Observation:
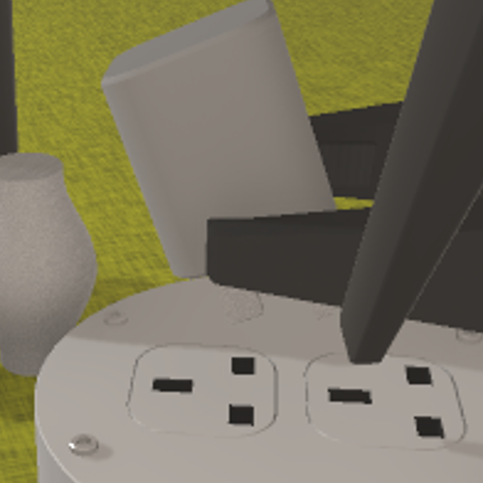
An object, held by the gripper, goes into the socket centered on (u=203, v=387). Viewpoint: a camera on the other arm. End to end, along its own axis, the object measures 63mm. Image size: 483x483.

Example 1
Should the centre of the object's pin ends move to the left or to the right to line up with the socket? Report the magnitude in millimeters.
16.2 mm left

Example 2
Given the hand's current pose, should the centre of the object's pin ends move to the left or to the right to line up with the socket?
Left

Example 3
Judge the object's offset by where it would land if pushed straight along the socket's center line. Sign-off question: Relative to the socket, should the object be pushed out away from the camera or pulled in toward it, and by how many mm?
Out away from the camera, 3.1 mm

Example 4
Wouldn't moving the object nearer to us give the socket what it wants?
No

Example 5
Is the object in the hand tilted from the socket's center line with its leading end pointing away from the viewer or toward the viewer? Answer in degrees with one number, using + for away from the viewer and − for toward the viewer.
-6.5

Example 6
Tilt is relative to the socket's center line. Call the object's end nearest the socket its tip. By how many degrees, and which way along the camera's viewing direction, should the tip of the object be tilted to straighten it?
6.5° away from the camera
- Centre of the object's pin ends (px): (279, 307)
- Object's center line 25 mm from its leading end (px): (244, 206)
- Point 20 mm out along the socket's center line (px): (206, 316)
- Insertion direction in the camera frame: [0.05, 0.82, 0.56]
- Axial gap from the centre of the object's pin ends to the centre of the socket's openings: 25.2 mm
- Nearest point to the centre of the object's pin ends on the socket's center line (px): (207, 297)
